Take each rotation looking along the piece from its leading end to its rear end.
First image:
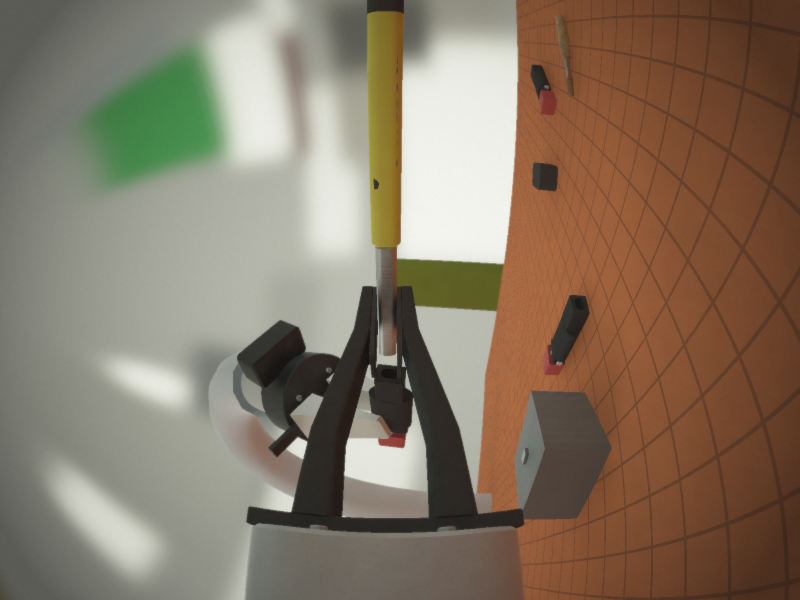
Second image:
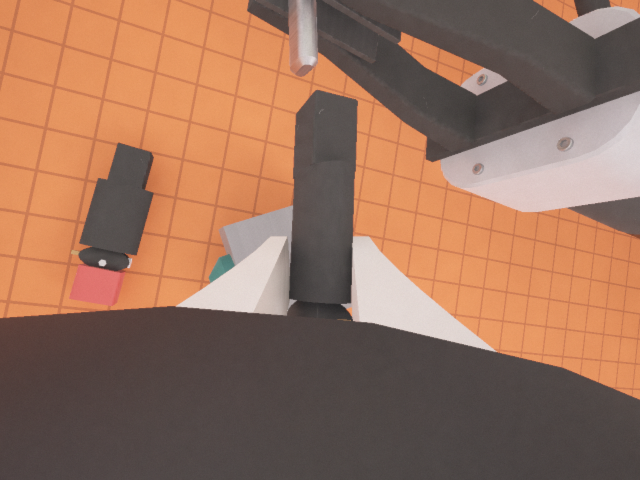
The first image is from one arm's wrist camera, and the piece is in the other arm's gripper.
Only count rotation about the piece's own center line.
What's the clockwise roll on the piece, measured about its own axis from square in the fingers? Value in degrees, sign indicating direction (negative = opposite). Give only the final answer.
-26.0
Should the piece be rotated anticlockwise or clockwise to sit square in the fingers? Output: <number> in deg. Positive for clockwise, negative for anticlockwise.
26.0
